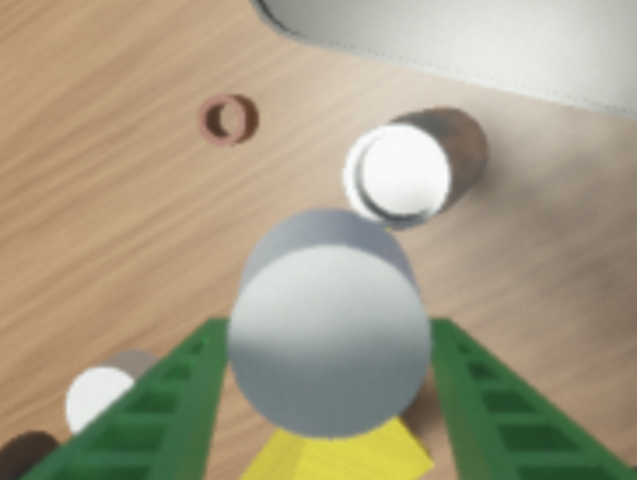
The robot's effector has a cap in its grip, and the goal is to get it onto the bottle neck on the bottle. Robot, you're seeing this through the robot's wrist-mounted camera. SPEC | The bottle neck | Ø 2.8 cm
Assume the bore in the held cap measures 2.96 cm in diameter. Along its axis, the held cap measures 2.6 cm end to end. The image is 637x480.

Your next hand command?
Swing the cap's tail end 14.4° left and 6.2° up in the image, pivoting on its leading end. Move the cap 0.8 mm right and 15.3 mm up in the image. Then slide it straight on.
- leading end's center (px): (328, 292)
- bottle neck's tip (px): (395, 177)
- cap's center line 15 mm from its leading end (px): (328, 321)
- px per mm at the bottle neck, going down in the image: 3.9
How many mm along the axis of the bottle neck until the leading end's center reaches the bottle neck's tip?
Hard to tell from nearly end-on: probably 61 to 86 mm. A look from the side would help.
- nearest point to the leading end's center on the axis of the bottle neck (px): (332, 212)
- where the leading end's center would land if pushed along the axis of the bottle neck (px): (392, 236)
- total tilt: 15.7°
